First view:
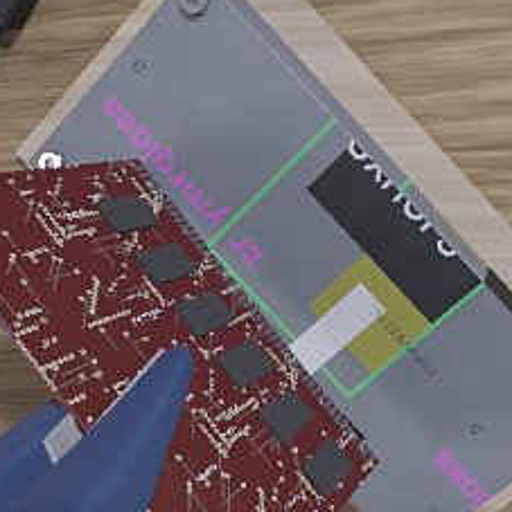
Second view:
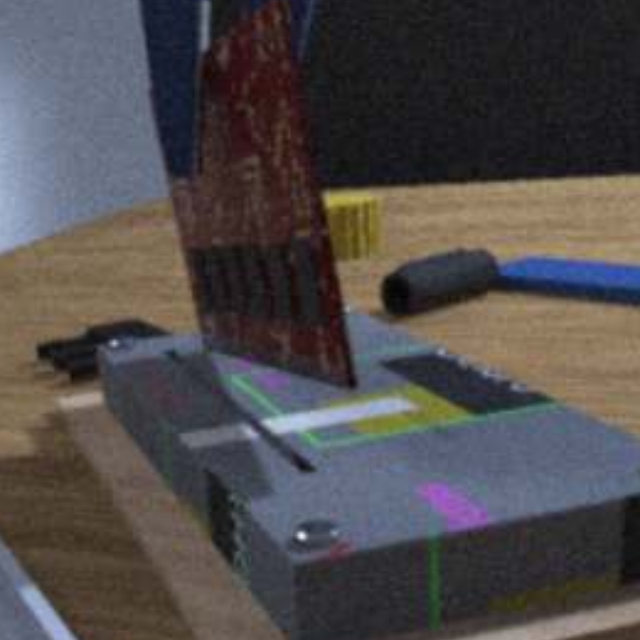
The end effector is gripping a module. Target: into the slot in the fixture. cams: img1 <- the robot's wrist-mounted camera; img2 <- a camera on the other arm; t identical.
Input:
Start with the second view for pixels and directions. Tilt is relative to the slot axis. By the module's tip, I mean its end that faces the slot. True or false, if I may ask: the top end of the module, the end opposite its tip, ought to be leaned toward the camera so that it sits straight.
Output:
True

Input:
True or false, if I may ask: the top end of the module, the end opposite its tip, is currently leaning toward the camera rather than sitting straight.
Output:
False

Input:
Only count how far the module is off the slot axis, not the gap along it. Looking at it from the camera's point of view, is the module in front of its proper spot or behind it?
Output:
front

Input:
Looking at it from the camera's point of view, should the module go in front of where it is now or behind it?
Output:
behind

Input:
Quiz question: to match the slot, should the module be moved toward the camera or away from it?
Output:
Away from it

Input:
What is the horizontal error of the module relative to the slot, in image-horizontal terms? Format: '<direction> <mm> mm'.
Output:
right 8.2 mm

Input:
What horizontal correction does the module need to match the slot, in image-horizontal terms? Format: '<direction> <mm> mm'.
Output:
left 8.2 mm

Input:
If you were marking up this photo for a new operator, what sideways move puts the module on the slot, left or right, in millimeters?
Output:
Left, 8.2 mm

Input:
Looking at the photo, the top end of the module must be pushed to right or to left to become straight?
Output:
right

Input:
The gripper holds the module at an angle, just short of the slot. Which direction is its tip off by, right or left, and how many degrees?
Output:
Right, 7 degrees

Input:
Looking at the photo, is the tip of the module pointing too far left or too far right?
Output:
It's pointing too far right.
